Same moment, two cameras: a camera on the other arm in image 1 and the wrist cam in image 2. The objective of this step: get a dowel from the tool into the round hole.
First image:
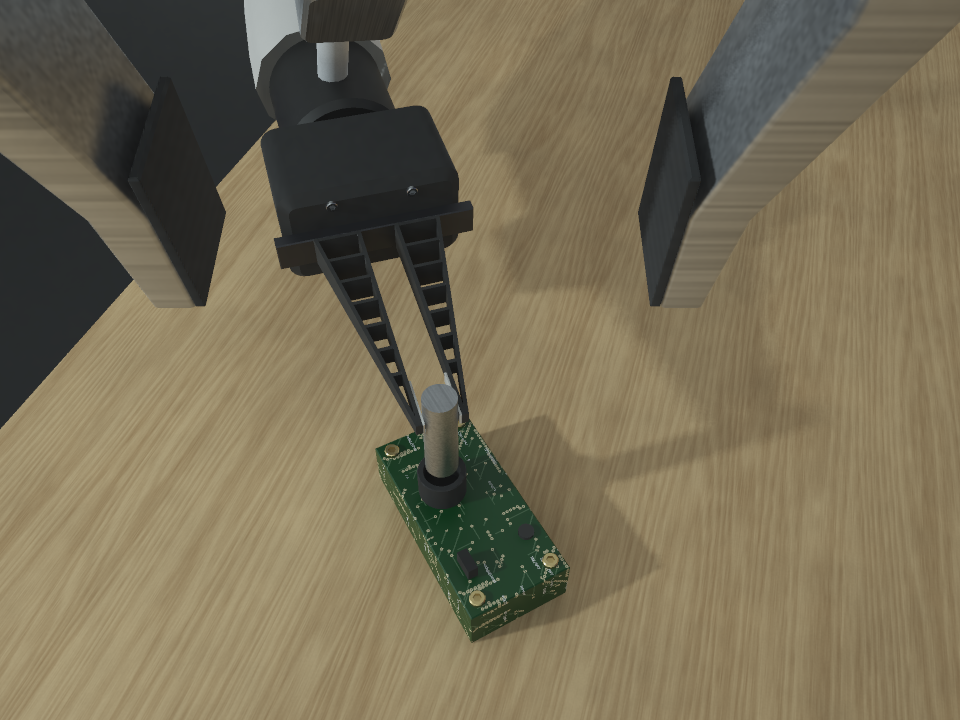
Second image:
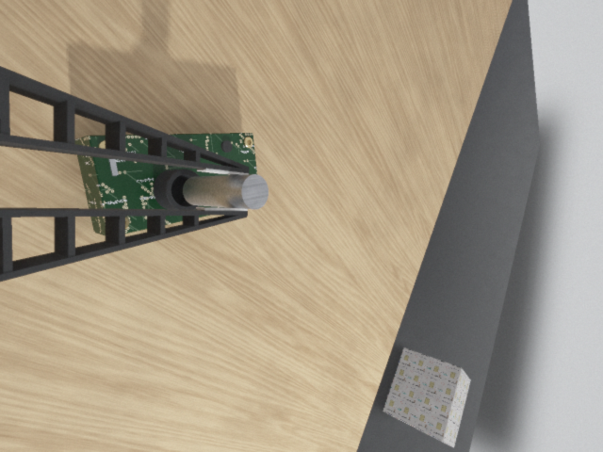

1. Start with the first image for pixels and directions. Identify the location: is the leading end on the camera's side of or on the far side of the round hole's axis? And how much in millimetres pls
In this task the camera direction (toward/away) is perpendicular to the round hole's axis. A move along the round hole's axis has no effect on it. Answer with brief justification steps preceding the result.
The first image: leading end at (441, 463), round hole at (441, 470)
The second image: leading end at (196, 191), round hole at (186, 190)
Let g be the gap along the axis, d the offset away from the first image's camera, and s the offset to the right in the first image
s ≈ 0.2 mm
In the first image it looks 2.7 mm out along the axis: 0.56 g + 0.83 d = 2.7
In the second image it looks 4.0 mm out along the axis: 0.48 g - 0.85 d + 0.22 s = 4.0
Solving: g = 6.4 mm, d = -1.1 mm
Answer: Camera's side, 1.1 mm
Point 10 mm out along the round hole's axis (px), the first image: (440, 455)
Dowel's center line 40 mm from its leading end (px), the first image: (439, 399)
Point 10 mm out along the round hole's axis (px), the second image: (198, 190)
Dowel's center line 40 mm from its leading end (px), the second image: (253, 192)
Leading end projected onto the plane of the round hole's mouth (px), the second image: (188, 190)
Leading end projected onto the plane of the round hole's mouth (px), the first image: (442, 472)

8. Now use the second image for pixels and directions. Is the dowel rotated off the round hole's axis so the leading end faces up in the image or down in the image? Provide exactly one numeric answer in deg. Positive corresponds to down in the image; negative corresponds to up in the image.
0
